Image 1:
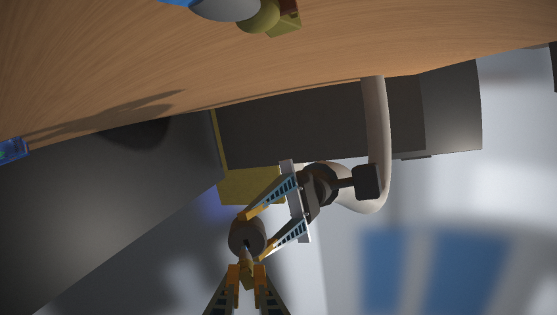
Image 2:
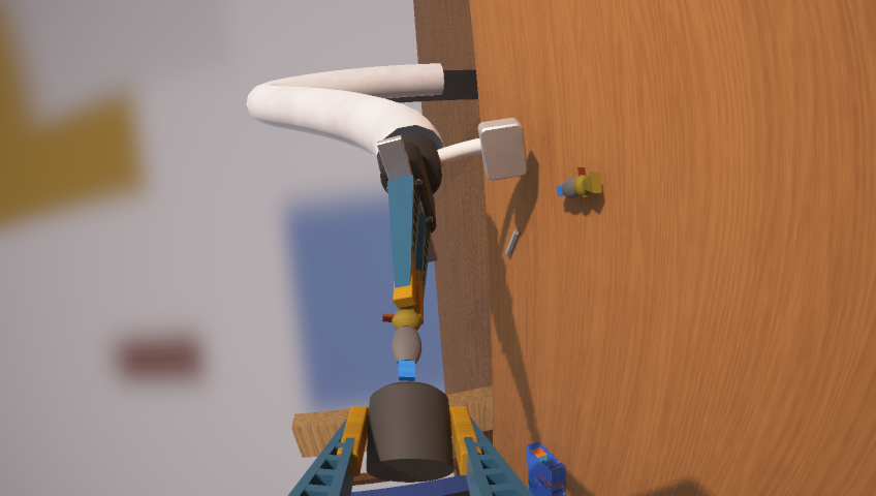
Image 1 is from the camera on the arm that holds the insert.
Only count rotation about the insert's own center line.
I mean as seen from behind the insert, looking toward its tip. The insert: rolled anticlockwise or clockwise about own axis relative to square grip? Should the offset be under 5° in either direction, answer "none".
anticlockwise

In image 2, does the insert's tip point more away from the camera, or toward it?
toward

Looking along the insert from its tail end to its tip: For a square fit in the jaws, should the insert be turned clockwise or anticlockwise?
clockwise
